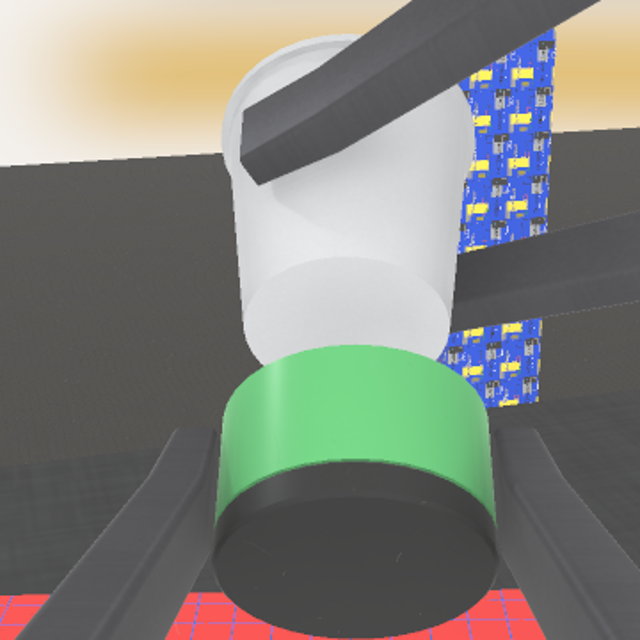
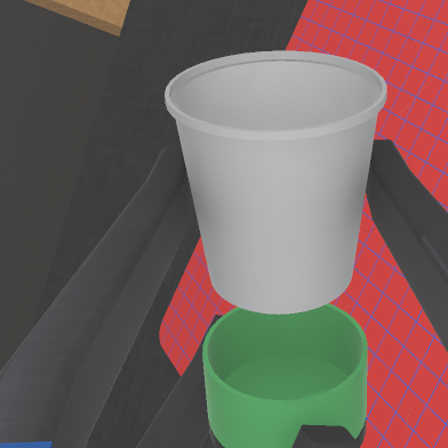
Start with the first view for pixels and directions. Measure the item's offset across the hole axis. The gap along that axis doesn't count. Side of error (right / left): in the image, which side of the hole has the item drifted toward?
Left
